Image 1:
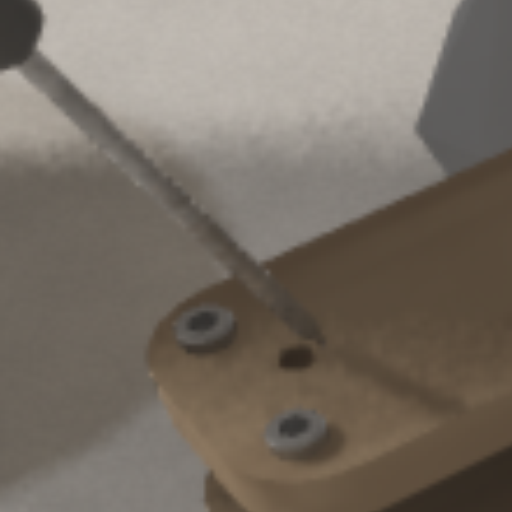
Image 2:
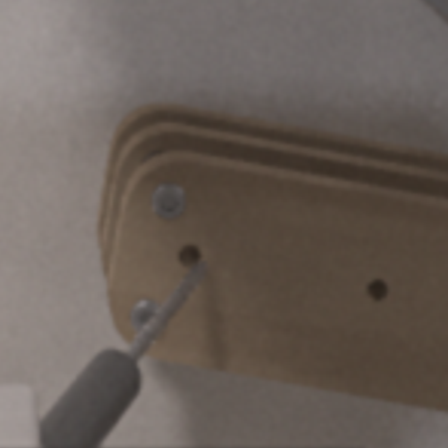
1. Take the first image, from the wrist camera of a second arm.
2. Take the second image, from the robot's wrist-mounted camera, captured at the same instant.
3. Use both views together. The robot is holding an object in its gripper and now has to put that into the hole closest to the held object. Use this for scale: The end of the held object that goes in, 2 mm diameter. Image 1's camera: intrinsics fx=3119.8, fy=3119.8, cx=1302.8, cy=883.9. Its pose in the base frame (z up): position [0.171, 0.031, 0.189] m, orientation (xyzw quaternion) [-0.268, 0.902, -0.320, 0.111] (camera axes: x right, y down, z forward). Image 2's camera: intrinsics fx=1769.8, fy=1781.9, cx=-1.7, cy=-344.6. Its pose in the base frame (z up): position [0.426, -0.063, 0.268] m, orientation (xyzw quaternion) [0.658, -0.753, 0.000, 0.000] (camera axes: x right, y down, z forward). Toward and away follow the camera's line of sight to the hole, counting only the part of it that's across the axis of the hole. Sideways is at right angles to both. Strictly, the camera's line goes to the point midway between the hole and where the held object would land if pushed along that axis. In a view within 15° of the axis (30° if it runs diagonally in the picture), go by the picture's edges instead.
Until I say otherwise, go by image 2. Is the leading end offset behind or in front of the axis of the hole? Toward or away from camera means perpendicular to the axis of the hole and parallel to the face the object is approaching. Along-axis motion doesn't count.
Behind
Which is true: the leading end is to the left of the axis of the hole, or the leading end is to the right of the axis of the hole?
Right
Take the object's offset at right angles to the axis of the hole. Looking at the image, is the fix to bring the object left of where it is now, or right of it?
The fix is to bring it left.
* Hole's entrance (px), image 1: (297,357)
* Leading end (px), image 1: (324,344)
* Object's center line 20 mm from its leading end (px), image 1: (173,199)
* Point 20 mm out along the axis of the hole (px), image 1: (220,145)
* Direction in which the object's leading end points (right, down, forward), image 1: [0.26, 0.37, 0.89]
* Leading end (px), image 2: (206,261)
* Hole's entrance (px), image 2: (190,256)
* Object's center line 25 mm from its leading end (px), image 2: (152,330)
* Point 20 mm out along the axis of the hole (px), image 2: (207,311)
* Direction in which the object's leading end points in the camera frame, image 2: [0.37, -0.01, 0.93]
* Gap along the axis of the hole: 0.2 mm
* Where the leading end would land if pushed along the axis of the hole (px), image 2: (206,261)
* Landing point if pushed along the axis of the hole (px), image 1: (325,346)
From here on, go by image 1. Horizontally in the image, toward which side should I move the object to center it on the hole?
The left.
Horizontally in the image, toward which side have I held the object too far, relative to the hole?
The right.
